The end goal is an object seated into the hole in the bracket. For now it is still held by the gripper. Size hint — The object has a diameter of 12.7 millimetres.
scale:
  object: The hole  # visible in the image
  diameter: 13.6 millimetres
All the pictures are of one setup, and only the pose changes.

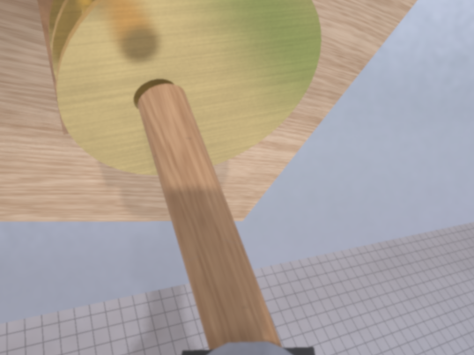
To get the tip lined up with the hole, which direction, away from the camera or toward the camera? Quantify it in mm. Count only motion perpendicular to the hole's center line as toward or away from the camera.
10.7 mm away
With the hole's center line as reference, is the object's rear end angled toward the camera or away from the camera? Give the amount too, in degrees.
10° away
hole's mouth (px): [156, 96]

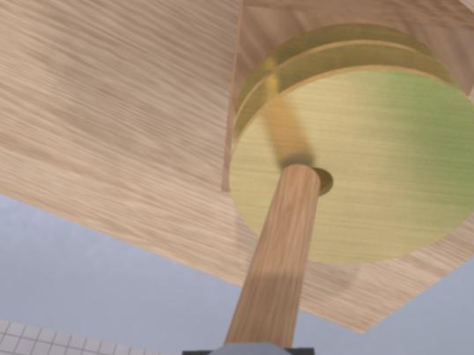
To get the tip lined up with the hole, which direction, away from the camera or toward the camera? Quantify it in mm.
4.8 mm away
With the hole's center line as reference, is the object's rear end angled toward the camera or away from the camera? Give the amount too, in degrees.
12° toward
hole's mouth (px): [312, 183]

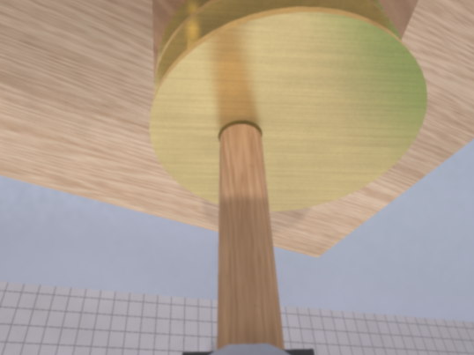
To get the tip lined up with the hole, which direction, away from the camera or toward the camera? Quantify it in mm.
0.1 mm toward
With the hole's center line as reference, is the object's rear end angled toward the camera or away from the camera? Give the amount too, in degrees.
6° toward
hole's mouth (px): [240, 136]

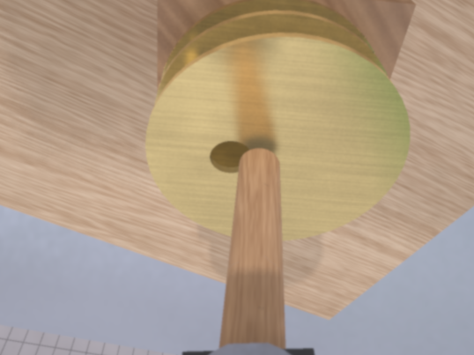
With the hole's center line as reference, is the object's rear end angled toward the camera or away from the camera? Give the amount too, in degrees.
6° toward
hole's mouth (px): [230, 157]

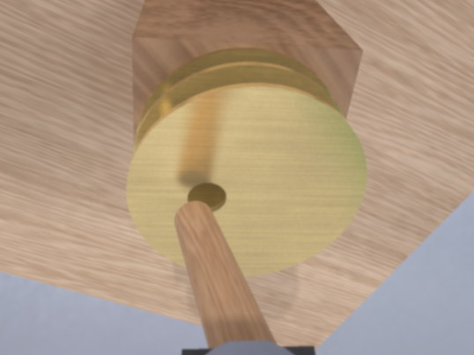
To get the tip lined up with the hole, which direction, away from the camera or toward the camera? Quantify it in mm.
0.2 mm toward
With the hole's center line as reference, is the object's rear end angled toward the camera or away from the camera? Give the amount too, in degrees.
18° toward
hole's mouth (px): [206, 198]

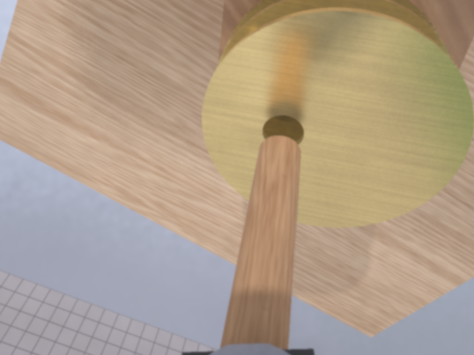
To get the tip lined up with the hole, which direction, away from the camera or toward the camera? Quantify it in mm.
0.1 mm away
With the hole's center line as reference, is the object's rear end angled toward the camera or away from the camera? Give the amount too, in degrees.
0°
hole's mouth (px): [283, 132]

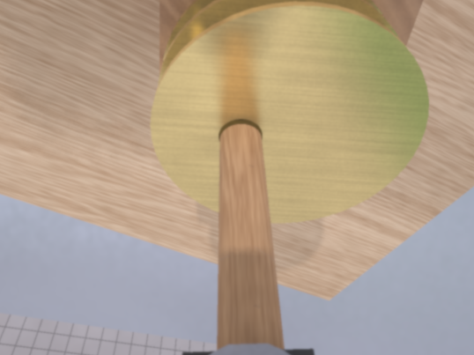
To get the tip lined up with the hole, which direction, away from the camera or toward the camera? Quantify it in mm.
0.0 mm
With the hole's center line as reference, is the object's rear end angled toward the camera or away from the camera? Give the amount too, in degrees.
0°
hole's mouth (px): [240, 136]

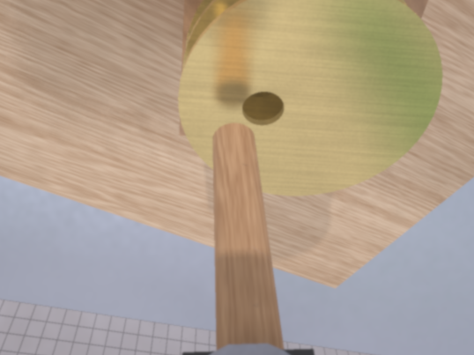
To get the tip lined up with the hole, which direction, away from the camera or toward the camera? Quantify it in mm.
1.5 mm toward
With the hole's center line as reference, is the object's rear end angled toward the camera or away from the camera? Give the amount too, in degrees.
1° away
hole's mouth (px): [263, 108]
